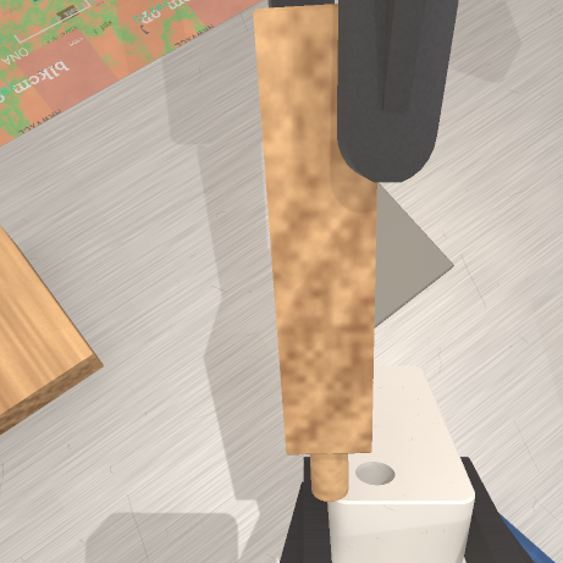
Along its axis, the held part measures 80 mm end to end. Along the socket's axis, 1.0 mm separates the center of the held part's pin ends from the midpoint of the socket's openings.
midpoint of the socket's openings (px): (365, 422)
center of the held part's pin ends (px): (328, 433)
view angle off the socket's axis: 59°
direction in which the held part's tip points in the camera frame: [0.05, 0.86, 0.52]
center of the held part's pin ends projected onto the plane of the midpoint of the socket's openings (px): (328, 437)
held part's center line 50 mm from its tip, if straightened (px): (335, 207)

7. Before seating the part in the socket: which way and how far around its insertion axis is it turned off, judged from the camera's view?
clockwise 2°

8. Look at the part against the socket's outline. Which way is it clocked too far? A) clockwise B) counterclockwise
A

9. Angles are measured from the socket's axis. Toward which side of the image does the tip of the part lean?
Right

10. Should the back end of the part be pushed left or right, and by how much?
Right, 3°

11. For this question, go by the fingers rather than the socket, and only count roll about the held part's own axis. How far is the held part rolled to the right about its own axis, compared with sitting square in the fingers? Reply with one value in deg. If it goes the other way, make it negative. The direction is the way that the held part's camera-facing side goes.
-11

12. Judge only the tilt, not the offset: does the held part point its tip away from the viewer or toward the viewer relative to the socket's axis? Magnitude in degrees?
away, 2°

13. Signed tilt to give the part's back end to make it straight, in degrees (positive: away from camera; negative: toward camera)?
+2°

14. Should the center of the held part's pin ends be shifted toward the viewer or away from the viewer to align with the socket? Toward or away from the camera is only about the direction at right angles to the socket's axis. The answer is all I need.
away

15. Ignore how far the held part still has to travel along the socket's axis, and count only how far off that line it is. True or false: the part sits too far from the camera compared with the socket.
False
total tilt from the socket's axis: 3°
